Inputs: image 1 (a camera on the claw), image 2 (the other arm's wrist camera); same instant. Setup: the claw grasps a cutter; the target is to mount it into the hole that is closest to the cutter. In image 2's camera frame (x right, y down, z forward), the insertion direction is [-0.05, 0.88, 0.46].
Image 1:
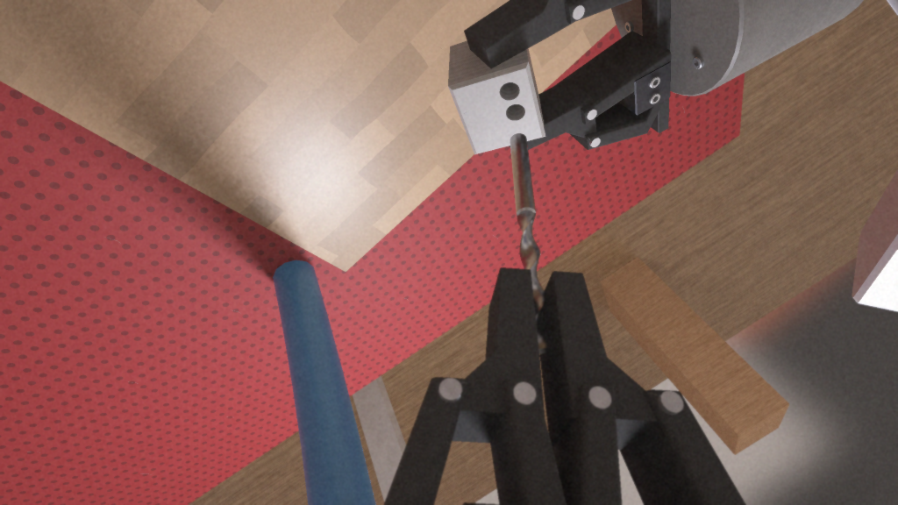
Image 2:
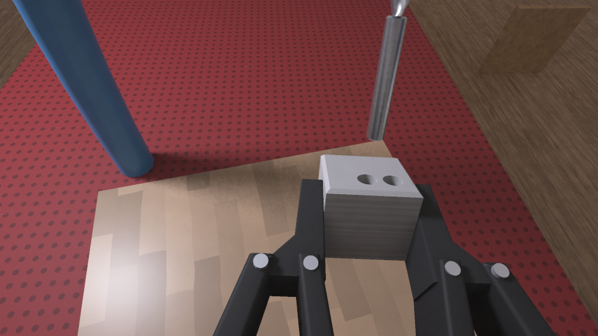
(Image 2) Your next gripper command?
It's lined up and straight, so push it straight in.
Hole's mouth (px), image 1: (515, 112)
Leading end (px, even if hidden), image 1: (518, 139)
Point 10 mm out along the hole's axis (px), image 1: (517, 128)
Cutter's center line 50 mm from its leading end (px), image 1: (529, 247)
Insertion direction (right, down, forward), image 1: [0.03, -0.78, 0.62]
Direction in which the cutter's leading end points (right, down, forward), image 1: [0.03, -0.78, 0.62]
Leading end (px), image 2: (374, 138)
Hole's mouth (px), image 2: (367, 179)
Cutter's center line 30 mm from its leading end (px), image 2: (392, 43)
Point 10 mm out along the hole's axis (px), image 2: (371, 154)
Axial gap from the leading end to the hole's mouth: 16 mm
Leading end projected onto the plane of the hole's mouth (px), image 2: (367, 179)
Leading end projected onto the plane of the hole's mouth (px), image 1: (515, 112)
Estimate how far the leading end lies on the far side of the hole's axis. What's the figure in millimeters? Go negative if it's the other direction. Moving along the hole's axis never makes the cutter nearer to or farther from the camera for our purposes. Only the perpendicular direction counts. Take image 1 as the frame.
0
